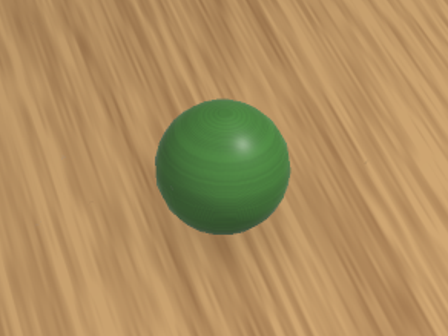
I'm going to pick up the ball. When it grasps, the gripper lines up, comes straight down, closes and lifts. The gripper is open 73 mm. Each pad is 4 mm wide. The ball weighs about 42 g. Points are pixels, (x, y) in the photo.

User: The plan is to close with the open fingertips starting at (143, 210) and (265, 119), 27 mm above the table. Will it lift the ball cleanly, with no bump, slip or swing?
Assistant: Yes.
